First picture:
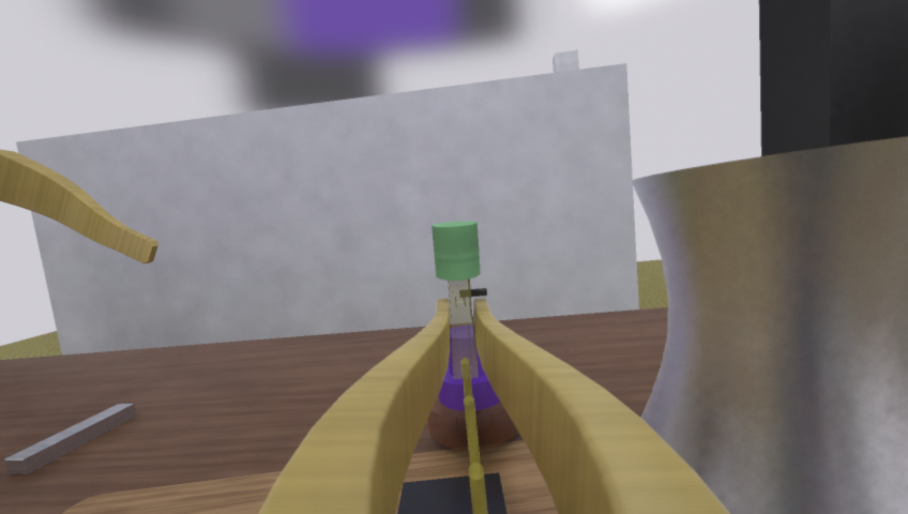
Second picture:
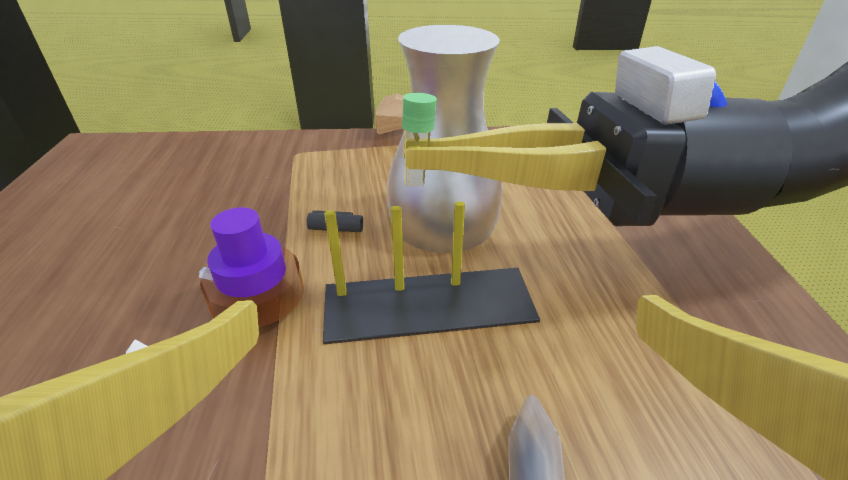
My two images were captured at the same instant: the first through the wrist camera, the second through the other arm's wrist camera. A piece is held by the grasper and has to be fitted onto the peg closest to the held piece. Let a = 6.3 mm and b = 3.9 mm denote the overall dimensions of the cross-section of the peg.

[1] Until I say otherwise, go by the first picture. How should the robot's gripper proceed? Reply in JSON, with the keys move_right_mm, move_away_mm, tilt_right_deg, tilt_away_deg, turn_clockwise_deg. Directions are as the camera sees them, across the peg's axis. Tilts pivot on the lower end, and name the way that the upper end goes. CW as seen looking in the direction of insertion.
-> {"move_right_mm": 0.3, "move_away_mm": 10.9, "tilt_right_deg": -2, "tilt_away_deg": 5, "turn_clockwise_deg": 1}
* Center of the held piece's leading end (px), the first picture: (465, 371)
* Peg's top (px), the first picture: (468, 398)
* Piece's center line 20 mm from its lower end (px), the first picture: (461, 313)
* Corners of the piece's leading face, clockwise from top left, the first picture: (453, 365), (475, 363), (478, 378), (453, 380)
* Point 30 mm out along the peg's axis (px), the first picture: (460, 318)
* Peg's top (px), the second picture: (395, 206)
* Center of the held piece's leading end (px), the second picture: (414, 183)
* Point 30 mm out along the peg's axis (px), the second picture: (393, 160)
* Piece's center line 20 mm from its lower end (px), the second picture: (416, 150)
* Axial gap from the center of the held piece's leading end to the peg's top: 15.1 mm
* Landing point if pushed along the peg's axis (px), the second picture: (414, 205)
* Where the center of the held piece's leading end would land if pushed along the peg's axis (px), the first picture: (469, 414)
